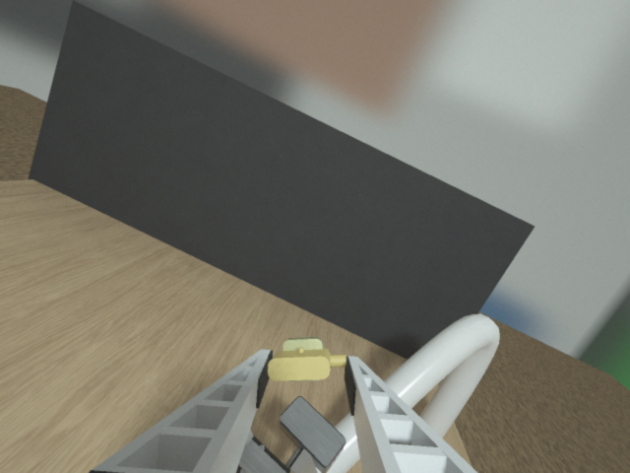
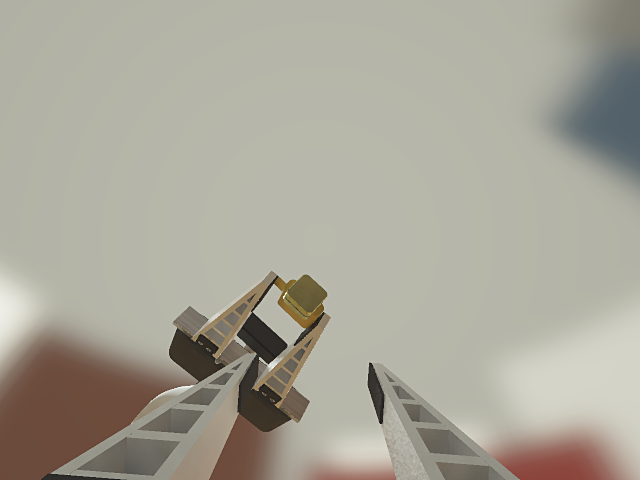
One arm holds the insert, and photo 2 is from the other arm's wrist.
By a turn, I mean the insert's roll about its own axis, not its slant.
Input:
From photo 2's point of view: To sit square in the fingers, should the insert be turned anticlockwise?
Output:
yes
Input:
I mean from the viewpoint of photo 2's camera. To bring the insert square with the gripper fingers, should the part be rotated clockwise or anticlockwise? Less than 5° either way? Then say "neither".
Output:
anticlockwise
